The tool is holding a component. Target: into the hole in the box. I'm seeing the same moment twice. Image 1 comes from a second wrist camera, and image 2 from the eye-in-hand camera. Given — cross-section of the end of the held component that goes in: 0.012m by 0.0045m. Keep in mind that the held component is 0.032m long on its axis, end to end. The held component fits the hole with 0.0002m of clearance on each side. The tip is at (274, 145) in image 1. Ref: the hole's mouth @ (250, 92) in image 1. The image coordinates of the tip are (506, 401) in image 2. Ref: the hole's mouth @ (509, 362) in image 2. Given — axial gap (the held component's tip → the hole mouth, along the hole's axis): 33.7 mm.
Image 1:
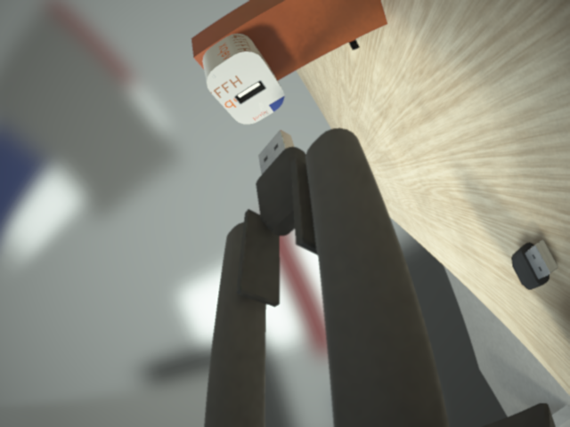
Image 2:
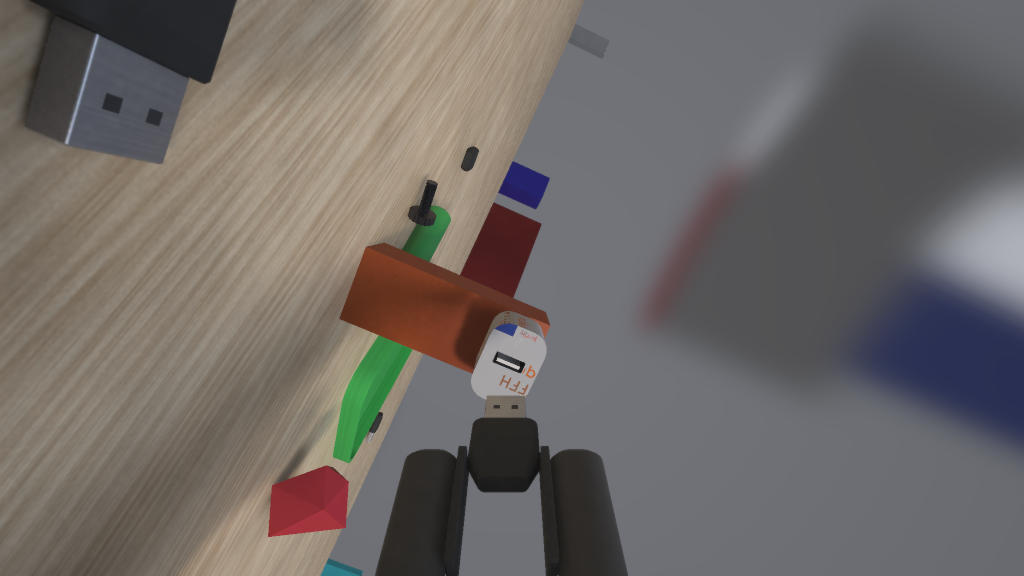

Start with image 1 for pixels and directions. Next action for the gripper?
Tilt the component's back end 5° to the right and 8° away from the viewer, pivoting on its tip. Turn it 24° clockwise, as seen from its back end. Move the component 0.8 mm to the left. Then guide it straight in.
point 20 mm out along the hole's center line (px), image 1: (262, 121)
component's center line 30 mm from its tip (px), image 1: (290, 216)
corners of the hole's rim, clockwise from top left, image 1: (234, 96), (260, 80), (266, 88), (240, 104)
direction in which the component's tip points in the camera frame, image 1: [-0.16, -0.75, 0.65]
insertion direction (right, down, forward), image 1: [-0.29, -0.79, 0.54]
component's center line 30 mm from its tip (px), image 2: (503, 478)
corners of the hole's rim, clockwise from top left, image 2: (497, 351), (526, 363), (520, 373), (492, 361)
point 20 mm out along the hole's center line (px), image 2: (508, 383)
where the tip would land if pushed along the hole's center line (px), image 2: (507, 361)
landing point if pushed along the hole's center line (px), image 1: (252, 91)
